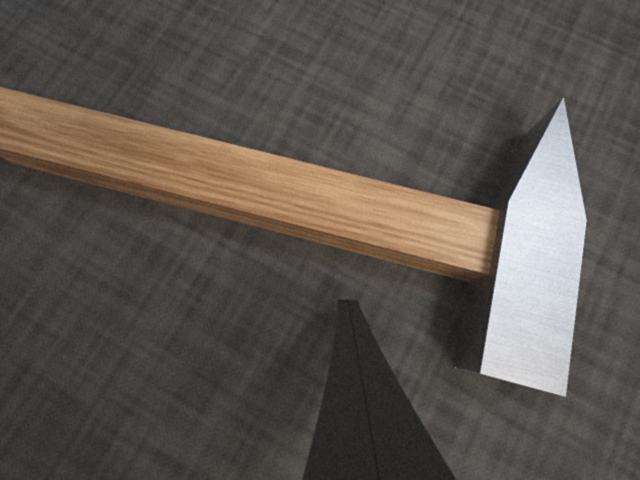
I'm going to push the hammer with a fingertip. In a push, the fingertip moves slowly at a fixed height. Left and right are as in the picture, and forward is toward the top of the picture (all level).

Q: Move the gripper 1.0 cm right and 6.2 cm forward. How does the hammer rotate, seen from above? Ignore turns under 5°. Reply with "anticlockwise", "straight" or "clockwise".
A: clockwise
